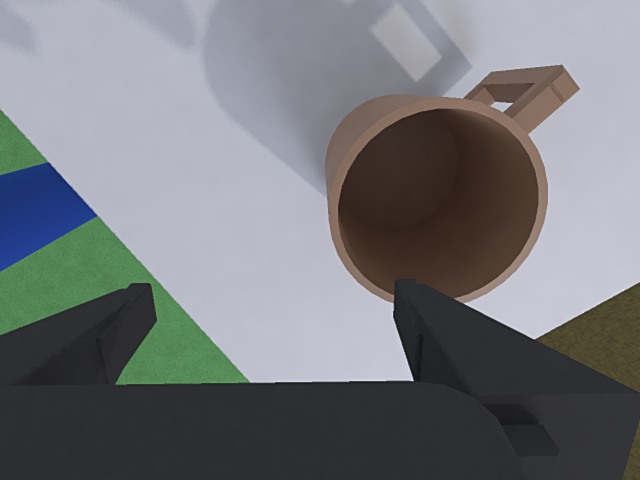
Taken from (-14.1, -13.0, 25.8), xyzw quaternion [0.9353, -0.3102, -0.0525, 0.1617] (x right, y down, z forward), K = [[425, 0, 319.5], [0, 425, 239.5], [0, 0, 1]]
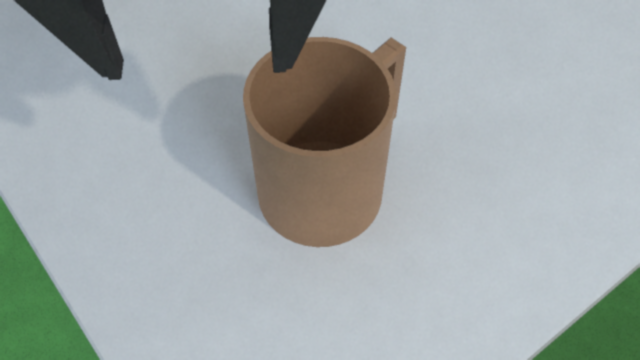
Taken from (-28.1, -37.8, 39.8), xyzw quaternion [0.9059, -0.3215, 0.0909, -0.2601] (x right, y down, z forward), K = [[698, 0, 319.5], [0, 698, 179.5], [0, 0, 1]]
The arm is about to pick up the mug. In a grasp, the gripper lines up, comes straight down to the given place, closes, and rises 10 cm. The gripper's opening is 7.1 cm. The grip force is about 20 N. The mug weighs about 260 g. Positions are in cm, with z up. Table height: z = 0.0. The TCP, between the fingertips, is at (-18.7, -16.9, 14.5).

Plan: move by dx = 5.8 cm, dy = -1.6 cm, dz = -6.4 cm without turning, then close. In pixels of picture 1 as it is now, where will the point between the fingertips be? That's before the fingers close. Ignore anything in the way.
(420, 182)

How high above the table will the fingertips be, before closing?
8.1 cm

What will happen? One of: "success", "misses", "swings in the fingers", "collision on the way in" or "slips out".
collision on the way in

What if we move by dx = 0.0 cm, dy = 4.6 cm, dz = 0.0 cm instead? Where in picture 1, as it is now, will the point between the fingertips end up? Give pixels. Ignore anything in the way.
(166, 178)

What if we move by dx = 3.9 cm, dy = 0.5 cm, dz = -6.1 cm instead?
(355, 173)

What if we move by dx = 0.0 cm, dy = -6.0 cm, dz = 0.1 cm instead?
(387, 431)

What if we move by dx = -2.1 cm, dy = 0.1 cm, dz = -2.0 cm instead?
(230, 304)

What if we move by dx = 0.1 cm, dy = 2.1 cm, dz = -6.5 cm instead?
(260, 191)

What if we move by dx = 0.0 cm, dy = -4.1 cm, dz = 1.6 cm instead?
(357, 429)

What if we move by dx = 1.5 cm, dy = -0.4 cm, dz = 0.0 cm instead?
(322, 283)

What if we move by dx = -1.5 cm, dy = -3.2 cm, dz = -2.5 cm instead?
(302, 351)
